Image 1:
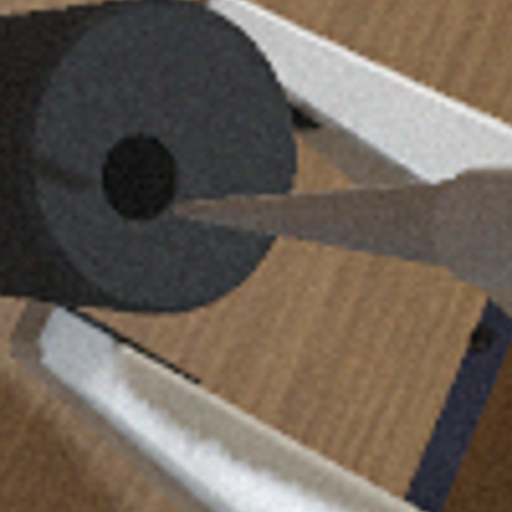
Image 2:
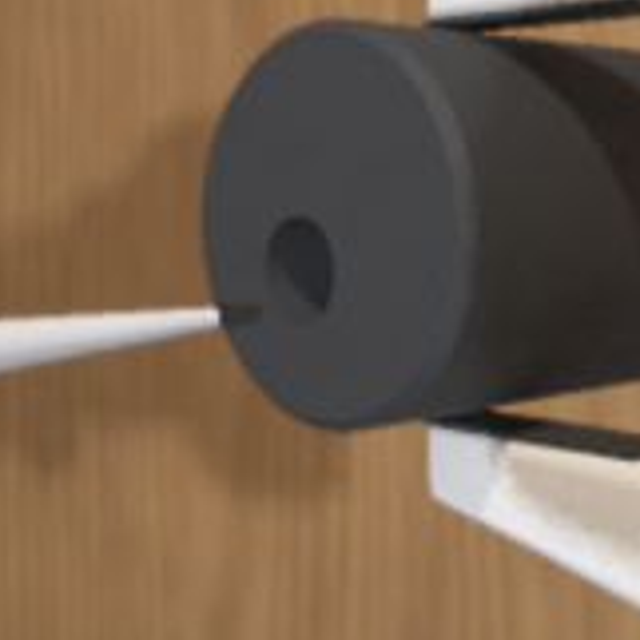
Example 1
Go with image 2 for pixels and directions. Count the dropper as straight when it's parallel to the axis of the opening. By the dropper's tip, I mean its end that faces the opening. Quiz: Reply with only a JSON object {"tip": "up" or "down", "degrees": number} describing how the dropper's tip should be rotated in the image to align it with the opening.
{"tip": "down", "degrees": 2}
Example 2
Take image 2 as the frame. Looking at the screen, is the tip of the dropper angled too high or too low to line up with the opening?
Too high
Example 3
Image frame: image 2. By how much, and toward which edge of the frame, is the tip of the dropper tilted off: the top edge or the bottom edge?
2° toward the top edge
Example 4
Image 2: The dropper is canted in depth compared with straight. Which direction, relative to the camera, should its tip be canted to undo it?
Away from the camera
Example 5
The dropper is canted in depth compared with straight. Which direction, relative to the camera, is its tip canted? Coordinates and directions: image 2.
Toward the camera
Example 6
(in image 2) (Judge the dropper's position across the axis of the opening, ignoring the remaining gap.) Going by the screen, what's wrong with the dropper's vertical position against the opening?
It's low
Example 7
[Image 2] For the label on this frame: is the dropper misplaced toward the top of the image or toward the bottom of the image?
Bottom
